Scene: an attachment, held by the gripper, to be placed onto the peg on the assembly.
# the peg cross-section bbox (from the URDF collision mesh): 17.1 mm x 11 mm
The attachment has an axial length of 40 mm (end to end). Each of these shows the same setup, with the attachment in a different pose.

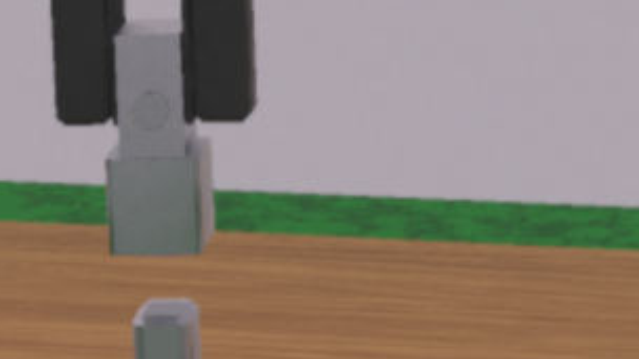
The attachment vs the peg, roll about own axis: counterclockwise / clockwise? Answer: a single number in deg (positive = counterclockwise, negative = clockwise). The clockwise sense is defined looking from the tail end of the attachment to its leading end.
0
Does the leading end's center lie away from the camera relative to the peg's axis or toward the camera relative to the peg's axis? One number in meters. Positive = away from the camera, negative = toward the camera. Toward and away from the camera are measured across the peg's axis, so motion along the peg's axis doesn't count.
0.000
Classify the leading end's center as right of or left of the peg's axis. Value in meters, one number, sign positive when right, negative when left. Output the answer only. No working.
0.000
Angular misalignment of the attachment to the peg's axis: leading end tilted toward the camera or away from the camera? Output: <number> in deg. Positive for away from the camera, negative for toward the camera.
0
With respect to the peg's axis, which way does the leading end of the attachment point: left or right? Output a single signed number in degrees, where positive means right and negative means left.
0
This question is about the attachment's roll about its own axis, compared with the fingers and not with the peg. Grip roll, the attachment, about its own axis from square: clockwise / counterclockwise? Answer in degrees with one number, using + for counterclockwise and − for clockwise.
0
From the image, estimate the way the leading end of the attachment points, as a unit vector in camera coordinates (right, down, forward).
[0.04, 0.98, 0.19]

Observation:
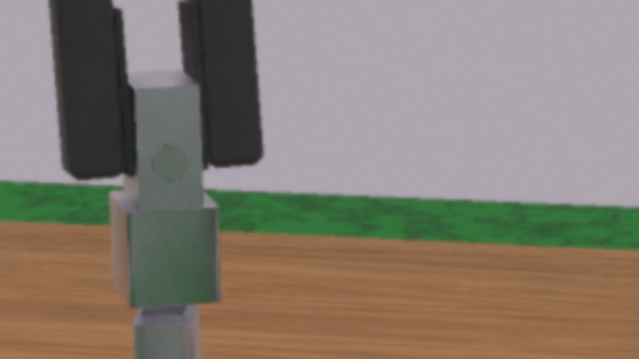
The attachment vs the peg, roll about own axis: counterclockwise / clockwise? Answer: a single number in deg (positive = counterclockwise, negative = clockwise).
16
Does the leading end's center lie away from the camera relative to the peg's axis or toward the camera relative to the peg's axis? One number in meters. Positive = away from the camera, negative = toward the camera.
0.002
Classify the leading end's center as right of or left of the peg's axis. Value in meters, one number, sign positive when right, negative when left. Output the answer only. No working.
0.000
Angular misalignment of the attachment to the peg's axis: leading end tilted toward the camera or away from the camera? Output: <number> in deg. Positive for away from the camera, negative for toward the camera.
0
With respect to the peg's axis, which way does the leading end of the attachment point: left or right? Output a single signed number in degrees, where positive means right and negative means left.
0
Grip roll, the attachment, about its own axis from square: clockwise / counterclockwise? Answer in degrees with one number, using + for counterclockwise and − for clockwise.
0
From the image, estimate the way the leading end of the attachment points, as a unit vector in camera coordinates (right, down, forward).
[0.04, 0.98, 0.19]

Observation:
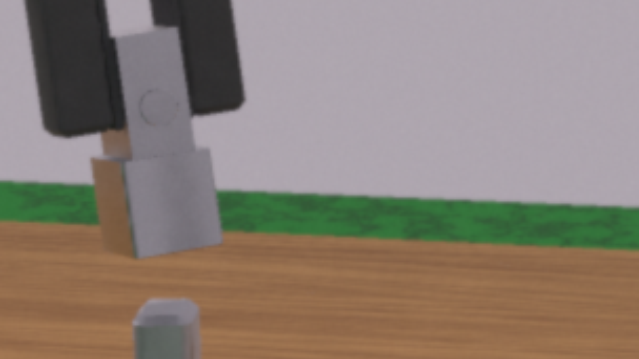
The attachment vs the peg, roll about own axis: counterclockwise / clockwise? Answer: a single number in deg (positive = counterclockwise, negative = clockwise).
23
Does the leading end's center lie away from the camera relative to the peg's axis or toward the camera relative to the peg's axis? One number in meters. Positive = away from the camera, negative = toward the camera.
0.000
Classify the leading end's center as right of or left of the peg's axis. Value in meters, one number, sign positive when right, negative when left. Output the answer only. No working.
0.000
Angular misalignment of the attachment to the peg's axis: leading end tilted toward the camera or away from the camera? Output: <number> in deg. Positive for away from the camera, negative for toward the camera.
-5
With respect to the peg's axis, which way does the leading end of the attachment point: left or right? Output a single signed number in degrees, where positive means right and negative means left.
6
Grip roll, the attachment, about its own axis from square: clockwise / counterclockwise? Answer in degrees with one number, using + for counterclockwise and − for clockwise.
0
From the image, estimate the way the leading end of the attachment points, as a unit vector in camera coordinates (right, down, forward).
[0.14, 0.98, 0.11]

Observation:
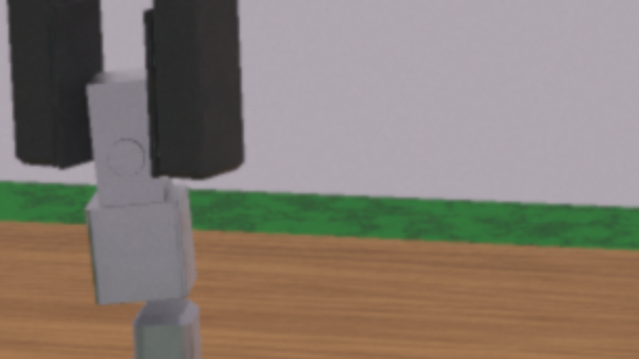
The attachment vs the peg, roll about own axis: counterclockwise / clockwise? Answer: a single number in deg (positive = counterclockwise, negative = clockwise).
2
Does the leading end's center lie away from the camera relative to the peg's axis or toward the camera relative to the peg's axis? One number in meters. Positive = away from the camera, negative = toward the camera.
0.001
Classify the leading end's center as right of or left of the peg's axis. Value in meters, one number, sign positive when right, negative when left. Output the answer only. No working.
-0.003
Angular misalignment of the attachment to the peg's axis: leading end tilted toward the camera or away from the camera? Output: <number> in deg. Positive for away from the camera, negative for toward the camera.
-3
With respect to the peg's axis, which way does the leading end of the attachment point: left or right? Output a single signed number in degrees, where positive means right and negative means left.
4
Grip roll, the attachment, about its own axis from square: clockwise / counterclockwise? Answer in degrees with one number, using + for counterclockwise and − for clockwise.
31
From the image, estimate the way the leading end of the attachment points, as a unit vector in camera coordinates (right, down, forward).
[0.10, 0.98, 0.15]

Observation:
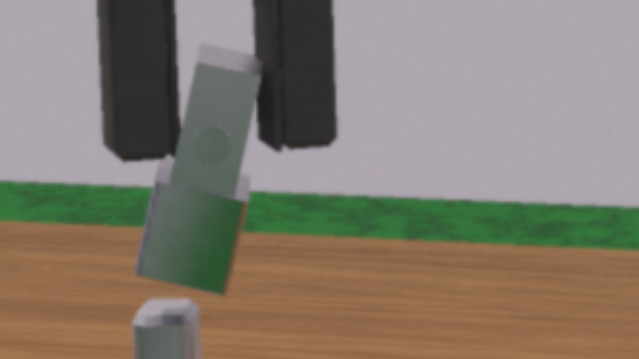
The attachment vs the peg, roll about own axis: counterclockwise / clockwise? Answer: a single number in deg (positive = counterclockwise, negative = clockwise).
4
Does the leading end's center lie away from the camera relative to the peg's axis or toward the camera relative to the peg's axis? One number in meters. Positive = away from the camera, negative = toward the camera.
-0.007
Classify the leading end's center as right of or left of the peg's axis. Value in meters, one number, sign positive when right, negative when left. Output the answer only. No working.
0.003
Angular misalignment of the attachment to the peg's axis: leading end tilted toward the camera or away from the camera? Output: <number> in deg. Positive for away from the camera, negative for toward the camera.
2
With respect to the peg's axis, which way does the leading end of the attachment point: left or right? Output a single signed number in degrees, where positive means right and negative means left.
-15
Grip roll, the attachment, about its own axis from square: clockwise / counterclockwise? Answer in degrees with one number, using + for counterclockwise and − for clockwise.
-15
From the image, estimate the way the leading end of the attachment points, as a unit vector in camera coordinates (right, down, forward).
[-0.22, 0.95, 0.22]

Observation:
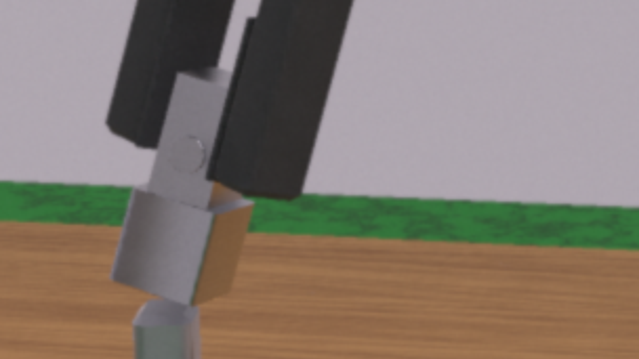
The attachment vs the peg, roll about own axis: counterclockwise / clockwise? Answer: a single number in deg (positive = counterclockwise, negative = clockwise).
-13
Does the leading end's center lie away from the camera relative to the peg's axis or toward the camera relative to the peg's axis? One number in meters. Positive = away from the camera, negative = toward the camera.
0.002
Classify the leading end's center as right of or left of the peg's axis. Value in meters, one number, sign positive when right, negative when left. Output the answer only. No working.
0.001
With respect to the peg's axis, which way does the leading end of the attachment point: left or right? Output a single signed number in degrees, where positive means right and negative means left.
-17
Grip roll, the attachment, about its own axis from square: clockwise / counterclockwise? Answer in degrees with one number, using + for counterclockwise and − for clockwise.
31
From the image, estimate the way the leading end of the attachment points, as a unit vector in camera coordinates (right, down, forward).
[-0.25, 0.95, 0.18]

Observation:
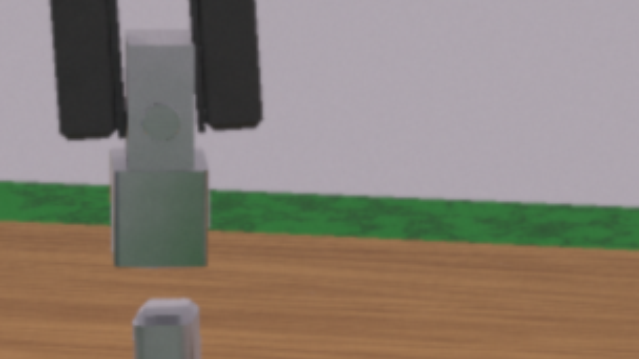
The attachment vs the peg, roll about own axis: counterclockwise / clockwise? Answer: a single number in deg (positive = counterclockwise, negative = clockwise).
9
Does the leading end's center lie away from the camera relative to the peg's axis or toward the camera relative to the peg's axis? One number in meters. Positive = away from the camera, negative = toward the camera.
-0.004
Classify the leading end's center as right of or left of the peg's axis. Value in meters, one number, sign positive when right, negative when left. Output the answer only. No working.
-0.001
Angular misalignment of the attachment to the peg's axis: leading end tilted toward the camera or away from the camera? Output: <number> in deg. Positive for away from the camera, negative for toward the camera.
0
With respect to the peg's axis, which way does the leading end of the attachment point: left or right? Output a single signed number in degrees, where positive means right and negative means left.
-2
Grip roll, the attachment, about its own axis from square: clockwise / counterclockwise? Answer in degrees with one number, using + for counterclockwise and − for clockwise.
2
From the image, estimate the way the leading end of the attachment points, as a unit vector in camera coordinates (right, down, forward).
[0.00, 0.98, 0.20]

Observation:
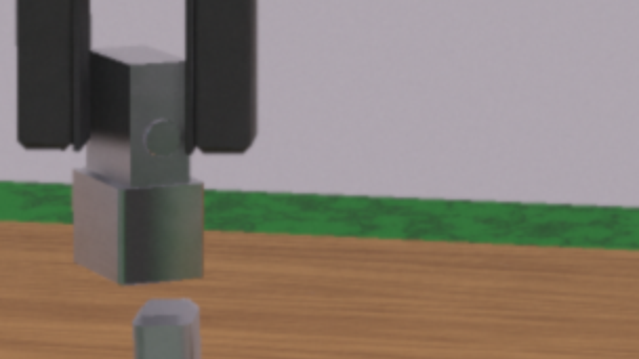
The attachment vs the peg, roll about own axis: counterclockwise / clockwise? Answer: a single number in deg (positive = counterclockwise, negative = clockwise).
30
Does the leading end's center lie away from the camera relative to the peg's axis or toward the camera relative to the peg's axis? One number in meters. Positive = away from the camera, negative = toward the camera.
0.001
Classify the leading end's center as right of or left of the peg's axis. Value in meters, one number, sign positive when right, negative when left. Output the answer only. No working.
-0.005
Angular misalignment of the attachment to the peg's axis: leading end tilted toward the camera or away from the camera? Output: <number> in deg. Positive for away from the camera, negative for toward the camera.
0
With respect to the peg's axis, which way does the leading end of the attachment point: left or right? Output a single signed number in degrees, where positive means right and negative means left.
-2
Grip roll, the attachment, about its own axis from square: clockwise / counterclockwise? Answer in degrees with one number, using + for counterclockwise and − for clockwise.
30
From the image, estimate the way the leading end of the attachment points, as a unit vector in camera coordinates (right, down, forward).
[0.00, 0.98, 0.20]
